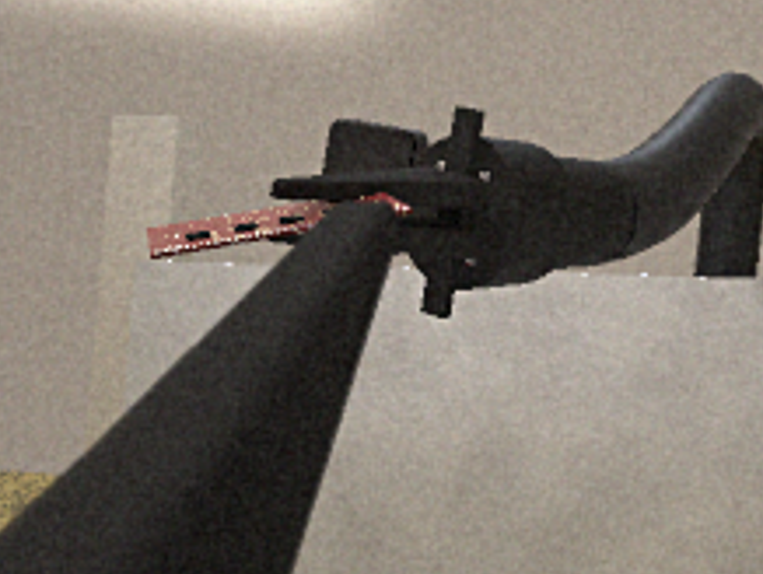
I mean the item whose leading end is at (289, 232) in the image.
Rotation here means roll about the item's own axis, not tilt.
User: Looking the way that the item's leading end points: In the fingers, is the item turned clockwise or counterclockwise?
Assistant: clockwise
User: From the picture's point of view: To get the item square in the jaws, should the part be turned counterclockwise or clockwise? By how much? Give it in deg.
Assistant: clockwise, 17°
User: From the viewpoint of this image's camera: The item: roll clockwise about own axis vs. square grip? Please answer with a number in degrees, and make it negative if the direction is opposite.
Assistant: -17
